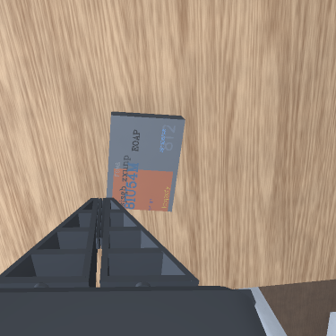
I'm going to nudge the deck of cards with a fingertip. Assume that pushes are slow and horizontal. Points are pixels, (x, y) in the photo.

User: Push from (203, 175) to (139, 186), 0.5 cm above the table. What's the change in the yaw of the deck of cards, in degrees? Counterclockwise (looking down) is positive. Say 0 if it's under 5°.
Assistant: -40

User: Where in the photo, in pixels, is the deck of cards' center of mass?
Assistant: (142, 162)

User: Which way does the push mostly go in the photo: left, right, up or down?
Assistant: left
